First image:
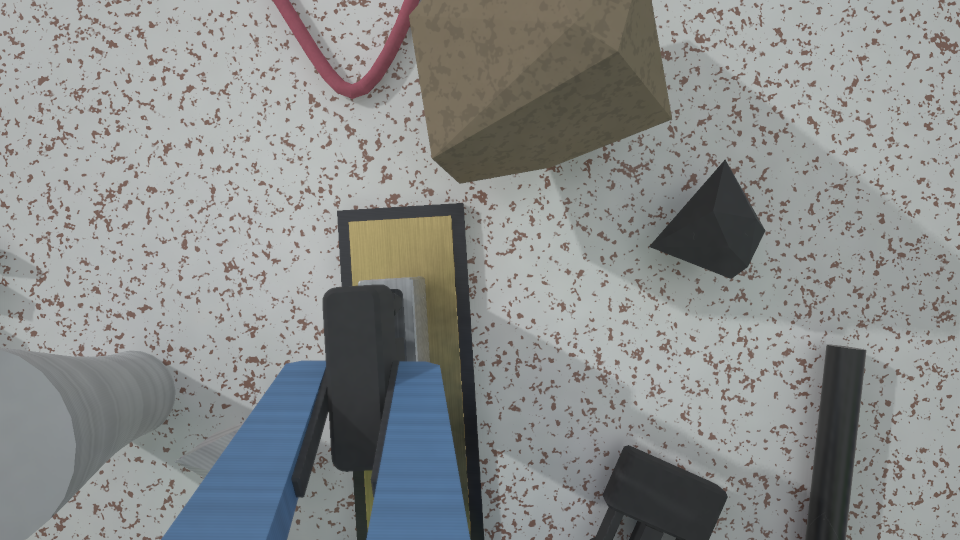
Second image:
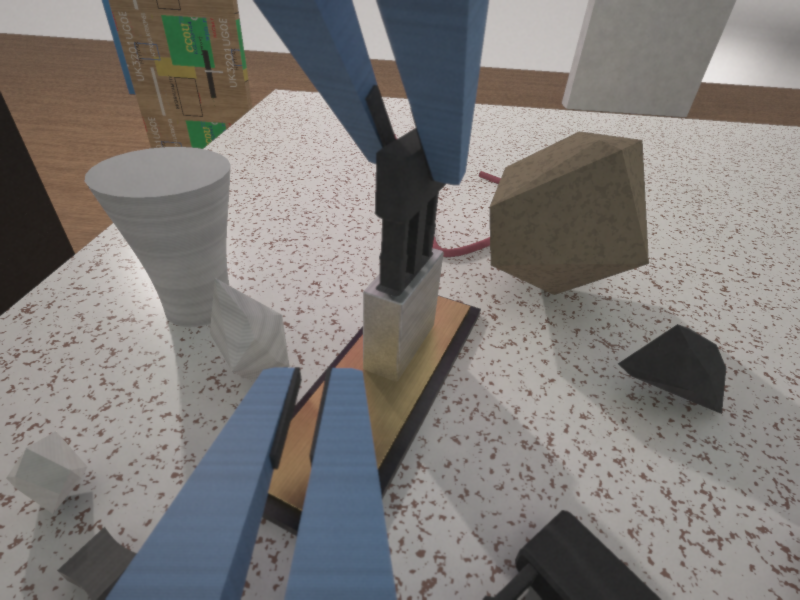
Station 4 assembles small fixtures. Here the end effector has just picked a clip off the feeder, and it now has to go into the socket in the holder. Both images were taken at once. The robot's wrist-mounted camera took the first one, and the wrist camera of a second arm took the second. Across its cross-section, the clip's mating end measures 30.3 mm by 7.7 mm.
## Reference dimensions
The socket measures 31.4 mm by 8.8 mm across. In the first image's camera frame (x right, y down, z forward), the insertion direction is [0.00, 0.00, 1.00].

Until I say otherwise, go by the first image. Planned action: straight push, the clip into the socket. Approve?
Yes. It's lined up and straight, so guide it straight in.
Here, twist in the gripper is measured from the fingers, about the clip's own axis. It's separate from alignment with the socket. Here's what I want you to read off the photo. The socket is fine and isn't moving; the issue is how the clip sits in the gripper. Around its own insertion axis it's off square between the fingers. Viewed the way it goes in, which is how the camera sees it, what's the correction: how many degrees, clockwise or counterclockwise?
4 degrees clockwise
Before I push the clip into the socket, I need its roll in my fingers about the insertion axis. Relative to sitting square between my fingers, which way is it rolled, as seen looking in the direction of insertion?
Counterclockwise
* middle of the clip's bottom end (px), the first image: (389, 349)
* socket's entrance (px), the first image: (389, 349)
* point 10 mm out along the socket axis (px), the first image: (383, 355)
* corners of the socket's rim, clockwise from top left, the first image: (368, 290), (402, 288), (410, 409), (375, 411)
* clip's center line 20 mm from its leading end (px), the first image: (376, 360)
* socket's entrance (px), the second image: (406, 269)
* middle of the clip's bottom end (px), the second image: (407, 268)
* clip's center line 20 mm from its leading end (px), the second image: (411, 215)
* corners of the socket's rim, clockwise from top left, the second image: (413, 246), (434, 252), (398, 297), (373, 289)
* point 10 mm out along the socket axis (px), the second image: (408, 244)
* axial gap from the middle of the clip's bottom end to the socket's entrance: 0.6 mm
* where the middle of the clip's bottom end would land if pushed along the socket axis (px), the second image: (407, 269)
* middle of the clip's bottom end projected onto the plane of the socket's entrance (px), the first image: (390, 349)
